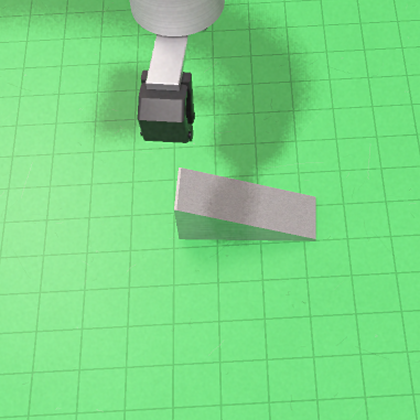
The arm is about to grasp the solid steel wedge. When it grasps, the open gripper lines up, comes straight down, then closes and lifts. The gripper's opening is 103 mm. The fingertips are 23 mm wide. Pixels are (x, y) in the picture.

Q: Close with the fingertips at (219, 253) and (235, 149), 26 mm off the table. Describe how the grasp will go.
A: It's held firmly, and lifts cleanly.
